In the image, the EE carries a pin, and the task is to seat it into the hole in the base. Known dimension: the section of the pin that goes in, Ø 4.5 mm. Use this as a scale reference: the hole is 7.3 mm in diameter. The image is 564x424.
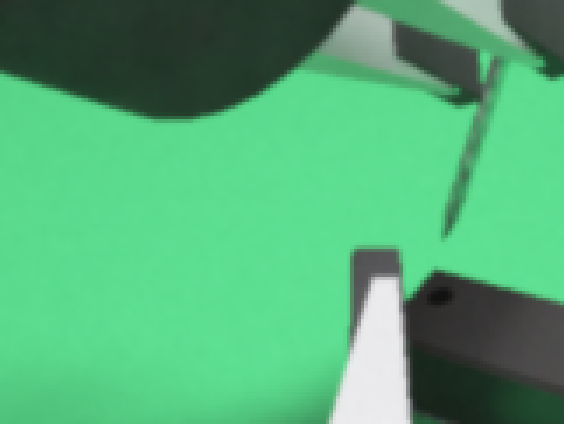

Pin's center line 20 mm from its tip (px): (466, 170)
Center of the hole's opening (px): (440, 296)
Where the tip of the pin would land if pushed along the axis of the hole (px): (451, 271)
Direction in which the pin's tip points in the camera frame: [-0.24, 0.83, 0.51]
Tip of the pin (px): (443, 240)
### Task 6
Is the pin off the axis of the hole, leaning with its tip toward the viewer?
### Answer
Yes
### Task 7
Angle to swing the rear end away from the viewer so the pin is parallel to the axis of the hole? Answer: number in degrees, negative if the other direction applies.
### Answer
-8
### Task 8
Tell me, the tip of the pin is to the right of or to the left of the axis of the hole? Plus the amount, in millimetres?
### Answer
4.3 mm right
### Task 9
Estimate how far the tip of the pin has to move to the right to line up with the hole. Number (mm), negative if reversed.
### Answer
-4.3
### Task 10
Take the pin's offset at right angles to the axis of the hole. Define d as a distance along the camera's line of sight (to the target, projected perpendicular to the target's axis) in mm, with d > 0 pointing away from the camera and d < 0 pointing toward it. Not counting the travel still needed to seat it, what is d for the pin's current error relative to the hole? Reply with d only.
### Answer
9.0
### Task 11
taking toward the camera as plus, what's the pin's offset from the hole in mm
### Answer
-9.0 mm
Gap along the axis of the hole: 10.4 mm
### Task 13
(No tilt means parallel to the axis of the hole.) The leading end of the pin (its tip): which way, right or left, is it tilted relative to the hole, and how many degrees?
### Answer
Left, 29°
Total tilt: 30°
